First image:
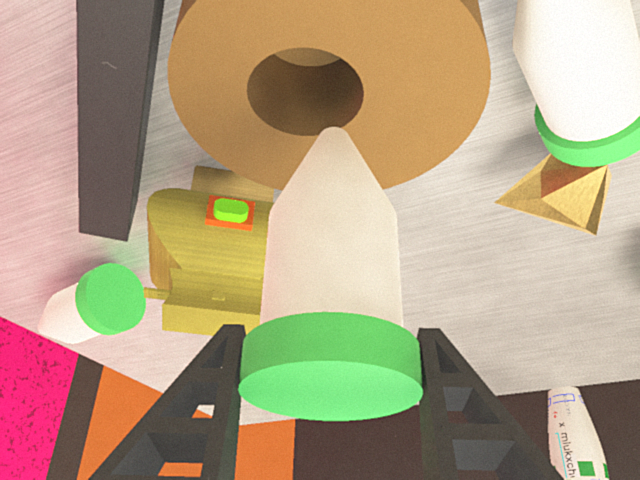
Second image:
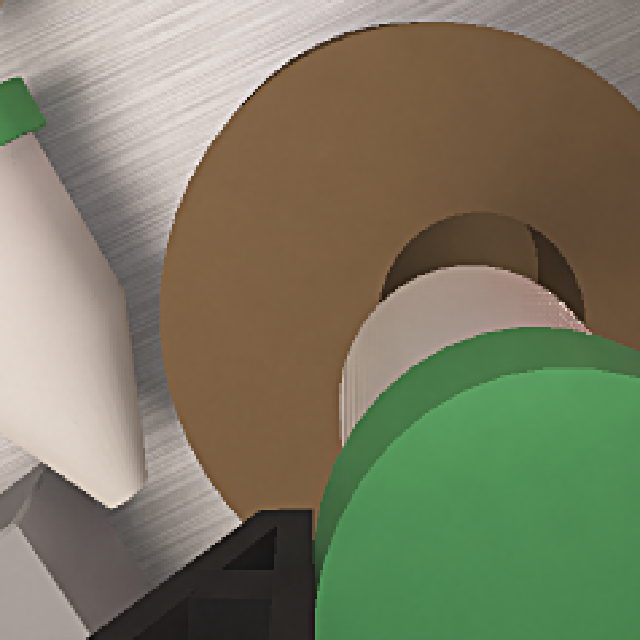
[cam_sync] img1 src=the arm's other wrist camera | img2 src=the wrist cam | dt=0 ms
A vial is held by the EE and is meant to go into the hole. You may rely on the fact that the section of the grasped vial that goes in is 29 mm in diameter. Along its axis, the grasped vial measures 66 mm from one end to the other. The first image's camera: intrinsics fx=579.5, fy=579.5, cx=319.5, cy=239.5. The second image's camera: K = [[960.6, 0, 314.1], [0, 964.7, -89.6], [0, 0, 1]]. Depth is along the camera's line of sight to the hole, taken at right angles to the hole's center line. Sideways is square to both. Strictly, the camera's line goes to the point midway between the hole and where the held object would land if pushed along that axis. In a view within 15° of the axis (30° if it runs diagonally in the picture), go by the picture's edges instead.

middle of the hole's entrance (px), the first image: x=305, y=95
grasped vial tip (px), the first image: x=334, y=137
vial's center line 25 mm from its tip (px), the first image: x=332, y=218
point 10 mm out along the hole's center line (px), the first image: x=303, y=123
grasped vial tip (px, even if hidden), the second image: x=441, y=328
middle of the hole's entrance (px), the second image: x=481, y=319
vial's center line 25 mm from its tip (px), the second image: x=472, y=401
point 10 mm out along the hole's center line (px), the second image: x=494, y=341
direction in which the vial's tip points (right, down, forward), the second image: [0.00, 0.12, 0.99]
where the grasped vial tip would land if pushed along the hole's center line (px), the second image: x=429, y=302
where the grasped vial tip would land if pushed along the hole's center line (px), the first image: x=334, y=102
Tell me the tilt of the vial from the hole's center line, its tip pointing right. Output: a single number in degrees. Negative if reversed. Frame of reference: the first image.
0
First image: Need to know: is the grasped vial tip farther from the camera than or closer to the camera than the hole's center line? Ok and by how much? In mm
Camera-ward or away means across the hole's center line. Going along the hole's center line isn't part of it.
2.1 mm farther
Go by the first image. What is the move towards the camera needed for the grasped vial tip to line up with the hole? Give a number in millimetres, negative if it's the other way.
2.1
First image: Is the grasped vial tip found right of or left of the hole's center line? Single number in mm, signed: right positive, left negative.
7.7
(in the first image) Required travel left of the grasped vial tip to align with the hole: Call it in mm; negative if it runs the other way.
7.7
